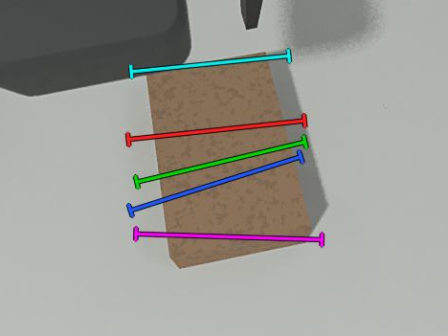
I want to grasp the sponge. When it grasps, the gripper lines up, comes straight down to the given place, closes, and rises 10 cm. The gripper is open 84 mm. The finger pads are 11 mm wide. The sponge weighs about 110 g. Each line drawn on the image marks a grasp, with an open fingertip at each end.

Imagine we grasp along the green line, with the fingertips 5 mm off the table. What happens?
It's held firmly, and lifts cleanly.
